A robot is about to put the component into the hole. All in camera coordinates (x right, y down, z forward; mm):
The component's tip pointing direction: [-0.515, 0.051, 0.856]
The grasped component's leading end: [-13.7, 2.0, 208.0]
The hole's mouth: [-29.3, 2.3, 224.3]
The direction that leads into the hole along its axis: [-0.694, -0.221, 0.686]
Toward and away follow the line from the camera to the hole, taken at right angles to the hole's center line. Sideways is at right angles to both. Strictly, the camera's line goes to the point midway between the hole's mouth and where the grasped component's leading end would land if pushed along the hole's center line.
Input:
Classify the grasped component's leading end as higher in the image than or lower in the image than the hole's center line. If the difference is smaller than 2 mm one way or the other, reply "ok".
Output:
higher
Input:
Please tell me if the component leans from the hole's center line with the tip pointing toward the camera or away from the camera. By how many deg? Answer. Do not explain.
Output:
away, 18°
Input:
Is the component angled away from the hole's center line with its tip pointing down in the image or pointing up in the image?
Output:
down
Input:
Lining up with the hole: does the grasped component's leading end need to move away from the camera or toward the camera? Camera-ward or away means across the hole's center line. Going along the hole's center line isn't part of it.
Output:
away
